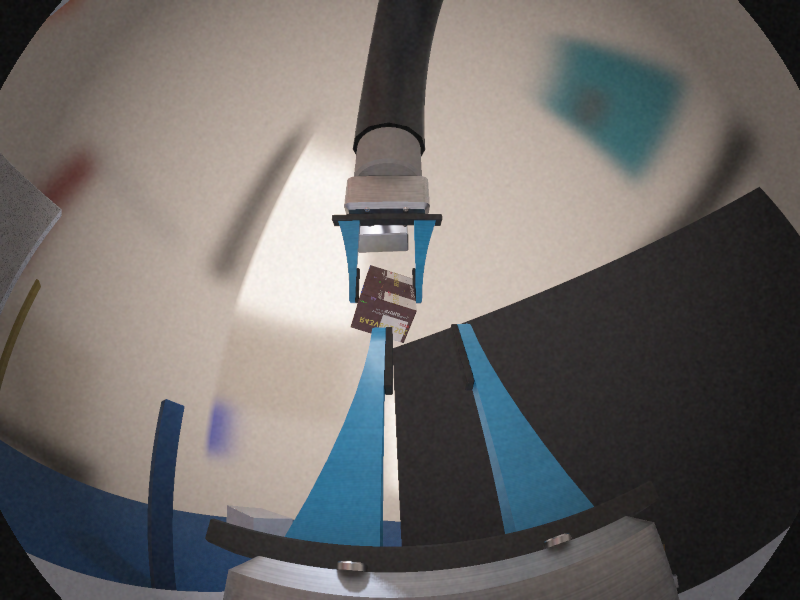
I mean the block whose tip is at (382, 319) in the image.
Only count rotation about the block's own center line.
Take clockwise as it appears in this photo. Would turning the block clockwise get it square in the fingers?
No

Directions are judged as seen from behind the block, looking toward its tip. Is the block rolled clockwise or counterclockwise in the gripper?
Counterclockwise

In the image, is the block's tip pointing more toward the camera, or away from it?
Toward

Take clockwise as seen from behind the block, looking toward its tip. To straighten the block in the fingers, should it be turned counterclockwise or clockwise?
Clockwise

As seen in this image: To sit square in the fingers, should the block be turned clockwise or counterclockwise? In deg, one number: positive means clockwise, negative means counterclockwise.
-19
